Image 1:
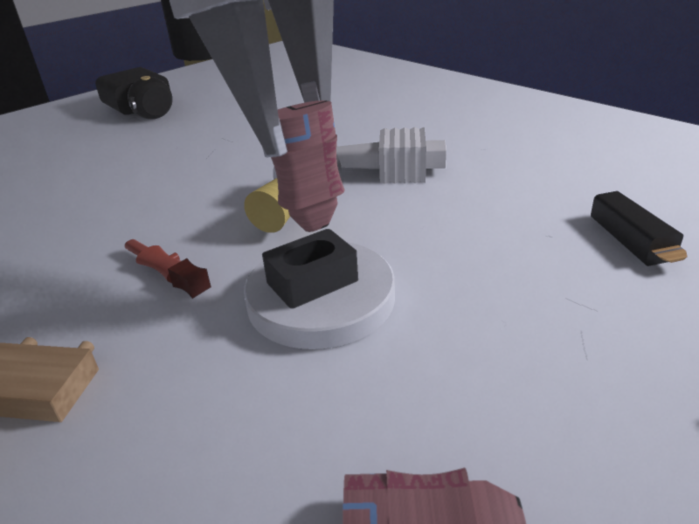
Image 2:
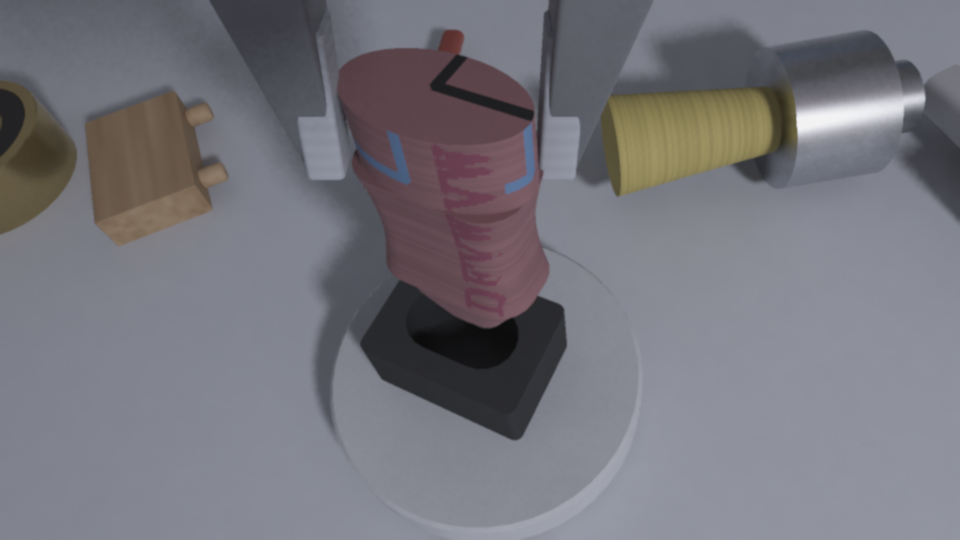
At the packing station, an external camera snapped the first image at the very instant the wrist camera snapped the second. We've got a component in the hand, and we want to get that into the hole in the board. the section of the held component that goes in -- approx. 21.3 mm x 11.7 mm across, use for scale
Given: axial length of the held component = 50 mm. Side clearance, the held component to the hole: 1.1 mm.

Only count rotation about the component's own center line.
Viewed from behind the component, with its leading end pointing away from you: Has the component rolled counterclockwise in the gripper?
No
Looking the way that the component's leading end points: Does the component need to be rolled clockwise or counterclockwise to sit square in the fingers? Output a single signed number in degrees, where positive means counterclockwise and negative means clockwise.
31
